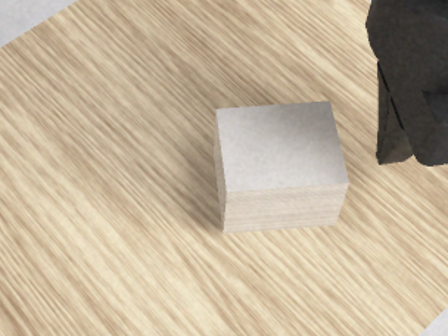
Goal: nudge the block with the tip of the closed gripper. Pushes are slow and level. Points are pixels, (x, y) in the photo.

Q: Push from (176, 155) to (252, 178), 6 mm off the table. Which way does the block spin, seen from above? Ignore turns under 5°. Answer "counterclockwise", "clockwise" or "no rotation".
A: no rotation

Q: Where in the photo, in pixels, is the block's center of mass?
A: (276, 167)
